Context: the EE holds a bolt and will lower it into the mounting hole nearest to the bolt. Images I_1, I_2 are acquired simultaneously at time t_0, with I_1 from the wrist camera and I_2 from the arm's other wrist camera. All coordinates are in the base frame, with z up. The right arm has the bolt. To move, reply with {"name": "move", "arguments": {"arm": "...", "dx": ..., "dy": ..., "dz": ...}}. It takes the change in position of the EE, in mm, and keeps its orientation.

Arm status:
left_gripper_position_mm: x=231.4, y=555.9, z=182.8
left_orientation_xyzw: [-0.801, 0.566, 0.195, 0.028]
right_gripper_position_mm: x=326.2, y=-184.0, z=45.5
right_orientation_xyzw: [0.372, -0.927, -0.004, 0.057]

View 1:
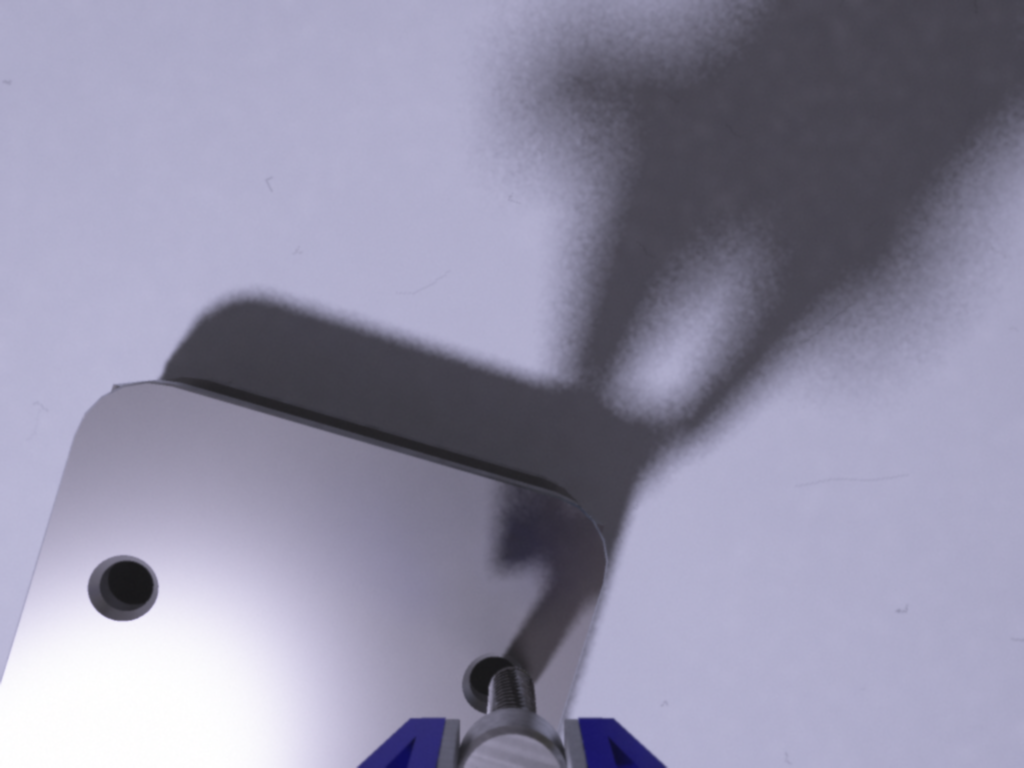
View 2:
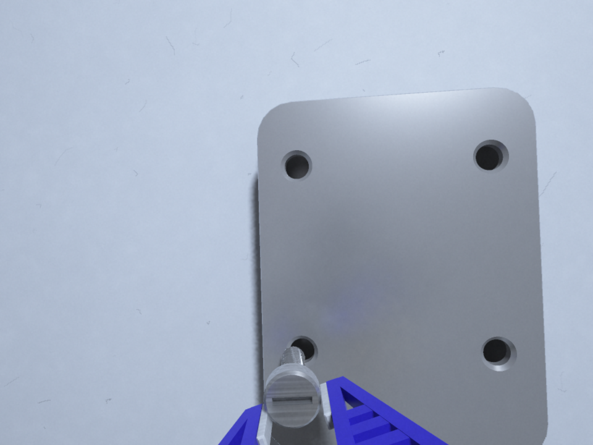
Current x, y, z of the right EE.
x=326.2, y=-184.0, z=45.5
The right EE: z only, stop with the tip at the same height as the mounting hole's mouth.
{"name": "move", "arguments": {"arm": "right", "dx": 0.0, "dy": 0.0, "dz": -2.3}}
